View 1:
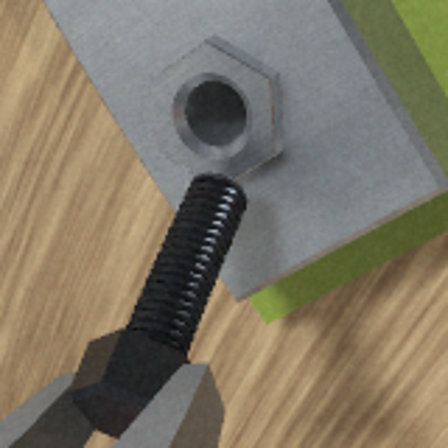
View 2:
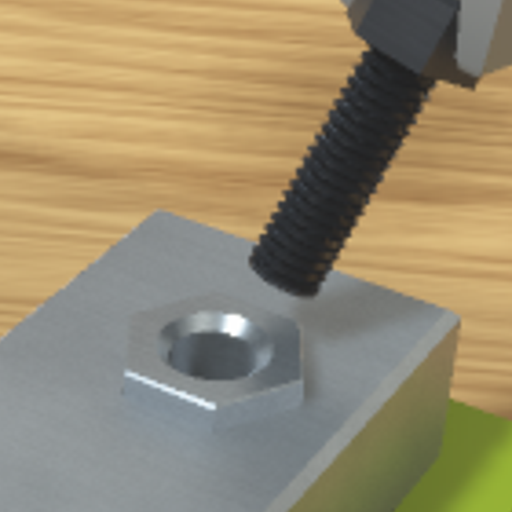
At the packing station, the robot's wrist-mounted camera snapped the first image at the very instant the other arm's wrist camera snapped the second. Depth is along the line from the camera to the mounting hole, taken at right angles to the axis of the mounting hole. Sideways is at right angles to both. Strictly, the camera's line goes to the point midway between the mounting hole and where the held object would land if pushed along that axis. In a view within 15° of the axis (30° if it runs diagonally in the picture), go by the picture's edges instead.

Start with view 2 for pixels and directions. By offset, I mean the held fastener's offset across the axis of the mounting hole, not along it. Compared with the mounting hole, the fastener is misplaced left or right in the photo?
Right
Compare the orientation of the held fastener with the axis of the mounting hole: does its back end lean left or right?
right
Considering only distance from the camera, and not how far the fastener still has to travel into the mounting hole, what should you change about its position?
Move it closer to the camera
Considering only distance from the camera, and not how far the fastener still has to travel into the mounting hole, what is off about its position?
It is too far from the camera
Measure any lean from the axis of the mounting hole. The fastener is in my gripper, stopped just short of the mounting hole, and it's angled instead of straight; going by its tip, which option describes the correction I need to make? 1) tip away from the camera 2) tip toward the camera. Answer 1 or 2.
1
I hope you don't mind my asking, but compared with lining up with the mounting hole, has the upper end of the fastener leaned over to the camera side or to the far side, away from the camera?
Far side
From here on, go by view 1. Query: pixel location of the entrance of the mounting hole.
[211, 117]
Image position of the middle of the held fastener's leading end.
[219, 192]
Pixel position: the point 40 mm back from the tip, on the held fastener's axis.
[144, 374]
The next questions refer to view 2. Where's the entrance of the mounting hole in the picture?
[214, 345]
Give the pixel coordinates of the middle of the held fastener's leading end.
[281, 277]
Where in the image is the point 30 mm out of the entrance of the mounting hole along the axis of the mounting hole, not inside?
[226, 167]
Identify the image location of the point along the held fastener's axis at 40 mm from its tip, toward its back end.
[415, 39]
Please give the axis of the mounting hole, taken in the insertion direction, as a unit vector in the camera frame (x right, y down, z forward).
[-0.01, 0.81, 0.59]
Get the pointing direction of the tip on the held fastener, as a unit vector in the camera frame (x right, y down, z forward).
[-0.42, 0.81, 0.41]
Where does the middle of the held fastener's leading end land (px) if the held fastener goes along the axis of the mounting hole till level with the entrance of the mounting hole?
[278, 313]
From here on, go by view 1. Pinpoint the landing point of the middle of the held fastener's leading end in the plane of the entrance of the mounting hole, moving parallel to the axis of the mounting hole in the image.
[232, 180]
